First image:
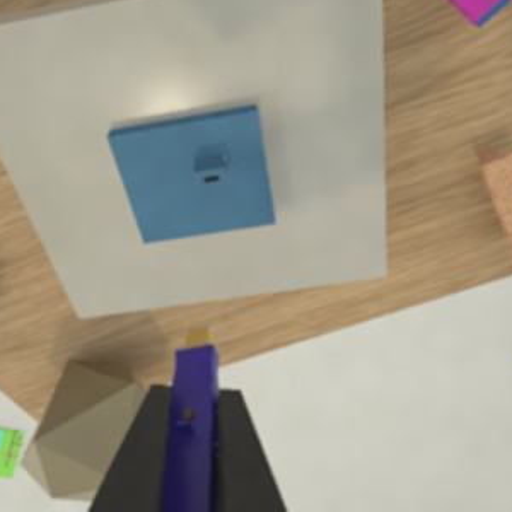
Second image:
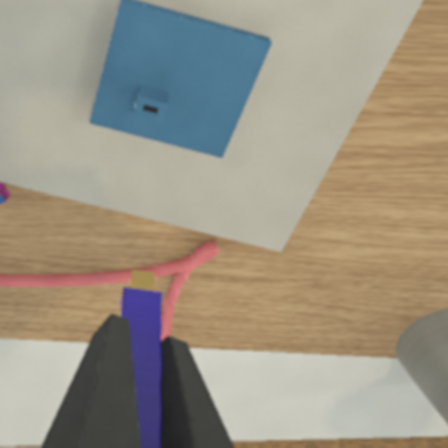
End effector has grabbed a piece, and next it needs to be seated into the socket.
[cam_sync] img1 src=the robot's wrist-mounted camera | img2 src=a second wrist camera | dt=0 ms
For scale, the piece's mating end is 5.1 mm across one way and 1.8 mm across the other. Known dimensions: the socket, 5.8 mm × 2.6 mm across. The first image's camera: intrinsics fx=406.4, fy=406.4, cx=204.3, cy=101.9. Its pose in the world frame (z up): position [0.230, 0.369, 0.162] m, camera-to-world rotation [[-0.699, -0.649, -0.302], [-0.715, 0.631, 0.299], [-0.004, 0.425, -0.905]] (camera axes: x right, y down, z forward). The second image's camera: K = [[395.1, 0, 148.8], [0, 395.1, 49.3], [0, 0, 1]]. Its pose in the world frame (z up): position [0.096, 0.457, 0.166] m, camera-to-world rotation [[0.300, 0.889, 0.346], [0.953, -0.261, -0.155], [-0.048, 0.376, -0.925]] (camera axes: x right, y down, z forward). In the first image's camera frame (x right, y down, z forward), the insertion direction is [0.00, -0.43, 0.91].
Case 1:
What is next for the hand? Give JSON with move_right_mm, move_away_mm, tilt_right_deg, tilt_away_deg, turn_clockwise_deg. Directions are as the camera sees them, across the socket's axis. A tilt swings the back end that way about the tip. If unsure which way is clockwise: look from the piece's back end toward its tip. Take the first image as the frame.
{"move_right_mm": 3.5, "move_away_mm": 4.8, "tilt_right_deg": 2, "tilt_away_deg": 1, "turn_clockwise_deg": 7}
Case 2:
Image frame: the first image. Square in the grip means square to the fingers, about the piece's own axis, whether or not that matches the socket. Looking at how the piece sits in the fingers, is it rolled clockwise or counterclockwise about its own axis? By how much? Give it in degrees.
Hard to tell from this view: probably between 9 deg counterclockwise and 41 deg counterclockwise. A closer look or another angle would help.
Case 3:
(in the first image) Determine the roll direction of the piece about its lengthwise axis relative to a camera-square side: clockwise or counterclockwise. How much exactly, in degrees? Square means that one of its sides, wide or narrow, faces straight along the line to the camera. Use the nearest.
Hard to tell from this view: somewhere between 7 deg counterclockwise and 42 deg counterclockwise. A closer look or another angle would help.
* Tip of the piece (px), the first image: (198, 330)
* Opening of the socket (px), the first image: (211, 179)
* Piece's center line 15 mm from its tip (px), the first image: (194, 404)
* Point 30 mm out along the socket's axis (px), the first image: (212, 239)
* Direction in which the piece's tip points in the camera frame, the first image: [0.03, -0.41, 0.91]
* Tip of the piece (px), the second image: (142, 273)
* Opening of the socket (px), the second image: (150, 109)
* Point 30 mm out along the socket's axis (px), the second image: (146, 161)
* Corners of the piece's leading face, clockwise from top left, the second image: (132, 269), (154, 272), (153, 277), (130, 274)
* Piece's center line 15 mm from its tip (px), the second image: (138, 345)
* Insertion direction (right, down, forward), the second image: [0.05, -0.38, 0.93]
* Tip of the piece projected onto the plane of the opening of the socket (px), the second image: (153, 122)
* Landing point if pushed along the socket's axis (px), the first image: (201, 168)
